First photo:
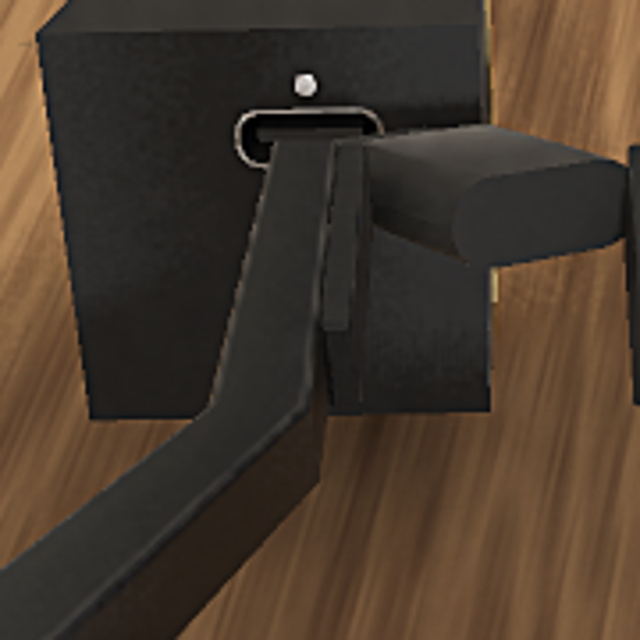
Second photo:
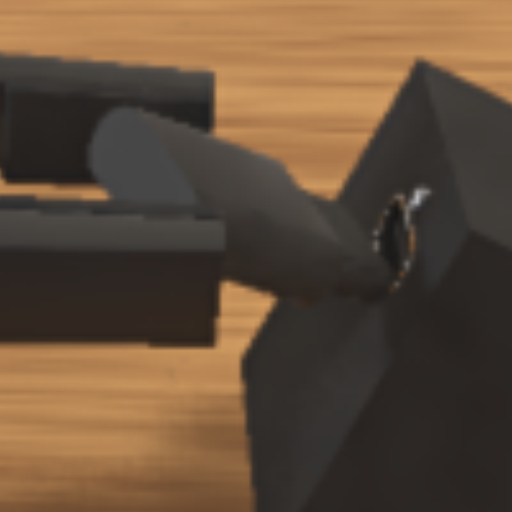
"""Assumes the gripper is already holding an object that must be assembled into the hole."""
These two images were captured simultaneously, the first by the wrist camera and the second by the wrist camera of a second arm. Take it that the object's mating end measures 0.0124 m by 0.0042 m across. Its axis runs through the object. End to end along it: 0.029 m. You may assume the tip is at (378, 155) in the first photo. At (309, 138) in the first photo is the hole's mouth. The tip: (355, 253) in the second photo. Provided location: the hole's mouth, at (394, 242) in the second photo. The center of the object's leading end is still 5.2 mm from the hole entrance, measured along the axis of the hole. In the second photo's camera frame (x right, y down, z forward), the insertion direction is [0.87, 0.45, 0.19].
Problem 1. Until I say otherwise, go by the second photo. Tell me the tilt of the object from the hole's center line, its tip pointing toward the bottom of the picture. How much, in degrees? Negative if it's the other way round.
-4
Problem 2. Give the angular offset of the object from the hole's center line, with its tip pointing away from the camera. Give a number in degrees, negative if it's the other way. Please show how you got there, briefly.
If it were straight, the object would be seen about 73° from end-on
It's seen about 41° from end-on
Its rear end leans 73 - 41 = 32° nearer to the camera, so its tip points further from the camera
Answer: 32
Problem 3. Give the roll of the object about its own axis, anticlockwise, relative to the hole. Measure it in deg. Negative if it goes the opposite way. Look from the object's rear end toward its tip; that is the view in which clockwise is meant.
-1
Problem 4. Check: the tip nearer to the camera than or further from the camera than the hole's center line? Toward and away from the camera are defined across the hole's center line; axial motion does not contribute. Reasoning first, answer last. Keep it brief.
The second photo: tip at (355, 253), hole at (394, 242)
The first photo: tip at (378, 155), hole at (309, 138)
Let g be the gap along the axis, d the offset away from the second photo's camera, and s the offset downward in the second photo
s ≈ 2.6 mm
In the second photo it looks 3.0 mm out along the axis: 0.95 g + 0.31 d = 3.0
In the first photo it looks 6.4 mm across the axis (right is positive): -0.73 d + 0.68 s = 6.4
Solving: g = 5.2 mm, d = -6.3 mm
Answer: nearer
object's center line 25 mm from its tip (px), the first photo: (519, 203)
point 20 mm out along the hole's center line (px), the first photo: (283, 216)
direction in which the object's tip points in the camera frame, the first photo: [-0.52, -0.21, 0.83]
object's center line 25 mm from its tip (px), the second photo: (176, 192)
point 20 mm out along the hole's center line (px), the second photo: (215, 157)
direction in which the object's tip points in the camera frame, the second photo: [0.64, 0.35, 0.68]
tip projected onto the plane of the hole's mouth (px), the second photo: (402, 275)
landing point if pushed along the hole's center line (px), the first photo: (382, 136)
